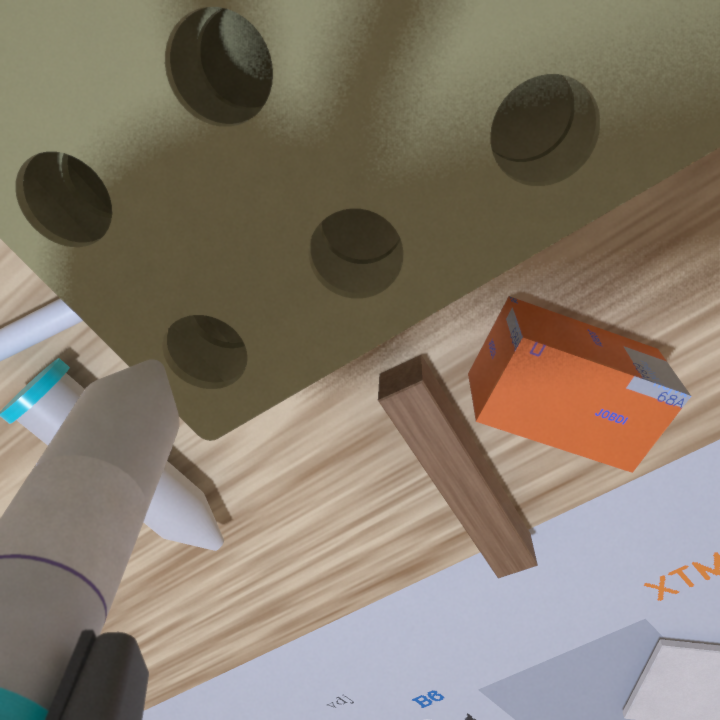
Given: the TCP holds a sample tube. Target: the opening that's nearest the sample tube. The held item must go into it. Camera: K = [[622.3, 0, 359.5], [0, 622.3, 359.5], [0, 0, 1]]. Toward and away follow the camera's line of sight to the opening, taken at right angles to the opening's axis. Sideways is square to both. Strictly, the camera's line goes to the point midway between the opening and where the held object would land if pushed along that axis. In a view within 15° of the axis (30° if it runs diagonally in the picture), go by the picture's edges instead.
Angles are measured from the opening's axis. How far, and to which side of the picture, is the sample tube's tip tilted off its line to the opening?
4° to the left
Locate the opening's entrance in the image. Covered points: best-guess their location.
(205, 353)
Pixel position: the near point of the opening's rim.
(224, 322)
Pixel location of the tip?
(153, 368)
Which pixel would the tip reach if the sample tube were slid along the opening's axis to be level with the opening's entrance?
(168, 347)
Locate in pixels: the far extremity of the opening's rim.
(186, 382)
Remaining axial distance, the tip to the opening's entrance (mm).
12 mm
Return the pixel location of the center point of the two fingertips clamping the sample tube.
(2, 656)
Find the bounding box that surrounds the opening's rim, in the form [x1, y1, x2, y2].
[162, 314, 247, 389]
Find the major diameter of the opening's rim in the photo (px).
88 px
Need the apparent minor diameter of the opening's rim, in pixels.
70 px
